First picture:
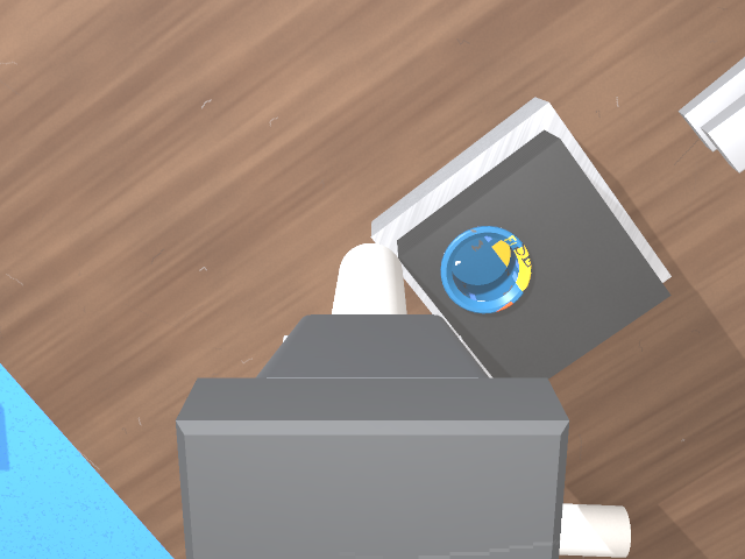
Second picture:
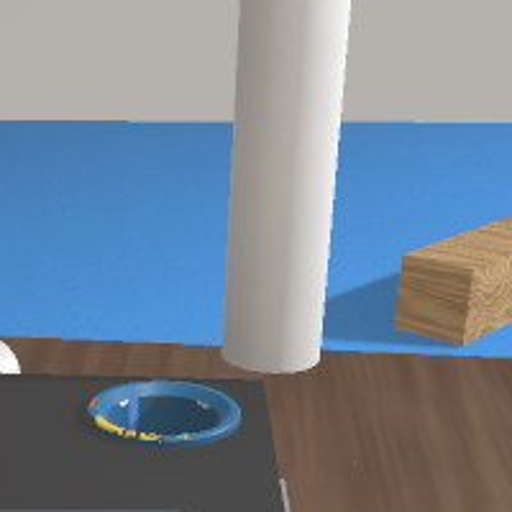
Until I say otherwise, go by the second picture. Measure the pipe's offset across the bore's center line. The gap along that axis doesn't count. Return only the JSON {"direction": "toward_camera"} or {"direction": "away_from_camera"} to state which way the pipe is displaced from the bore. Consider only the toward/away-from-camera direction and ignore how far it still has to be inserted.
{"direction": "away_from_camera"}
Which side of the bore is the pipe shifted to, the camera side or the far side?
The far side, 28.1 mm.
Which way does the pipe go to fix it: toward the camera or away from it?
Toward the camera, 28.1 mm.
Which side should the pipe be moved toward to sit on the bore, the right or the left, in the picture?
left
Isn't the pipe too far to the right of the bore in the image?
Yes
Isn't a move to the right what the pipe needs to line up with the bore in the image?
No
